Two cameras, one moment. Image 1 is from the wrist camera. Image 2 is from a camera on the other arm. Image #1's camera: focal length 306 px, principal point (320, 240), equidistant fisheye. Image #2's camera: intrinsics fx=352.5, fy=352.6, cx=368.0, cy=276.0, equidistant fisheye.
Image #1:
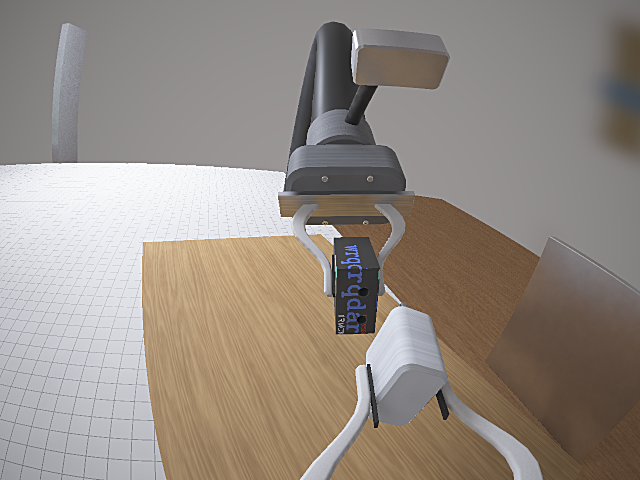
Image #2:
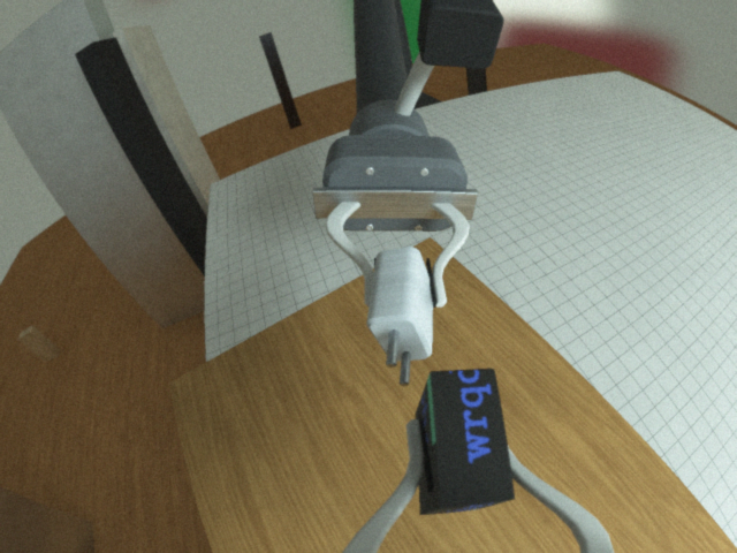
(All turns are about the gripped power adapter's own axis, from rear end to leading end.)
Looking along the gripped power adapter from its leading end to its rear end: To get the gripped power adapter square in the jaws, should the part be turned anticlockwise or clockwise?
Clockwise
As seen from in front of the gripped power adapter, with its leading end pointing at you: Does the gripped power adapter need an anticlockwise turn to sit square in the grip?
No
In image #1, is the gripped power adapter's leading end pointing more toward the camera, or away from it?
Away
